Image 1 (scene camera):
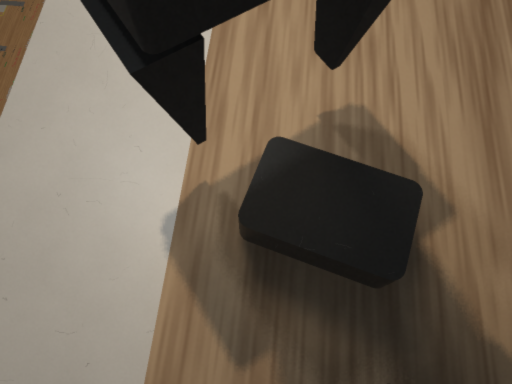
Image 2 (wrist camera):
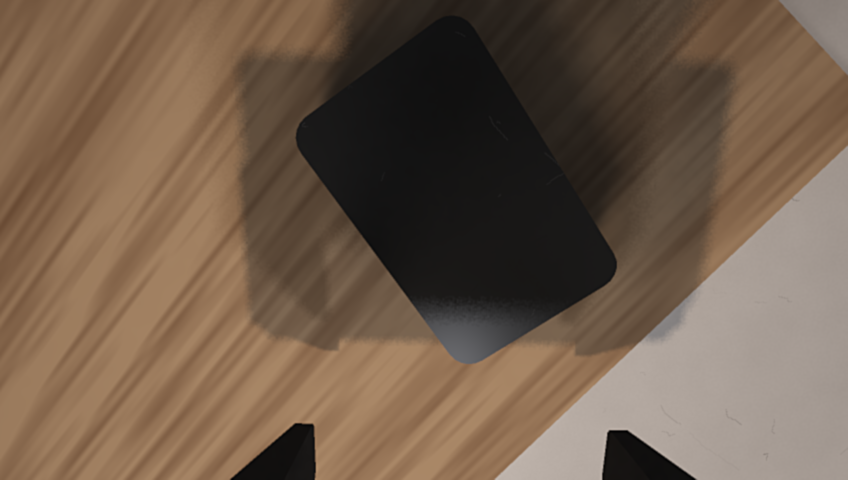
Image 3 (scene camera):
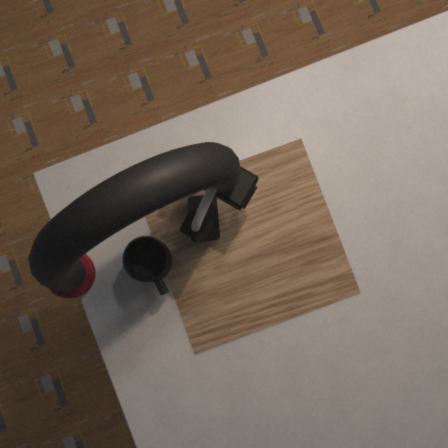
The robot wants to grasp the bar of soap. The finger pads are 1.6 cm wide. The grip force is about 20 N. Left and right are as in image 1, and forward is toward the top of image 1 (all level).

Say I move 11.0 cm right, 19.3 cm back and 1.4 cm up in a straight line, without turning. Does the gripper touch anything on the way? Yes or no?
Yes
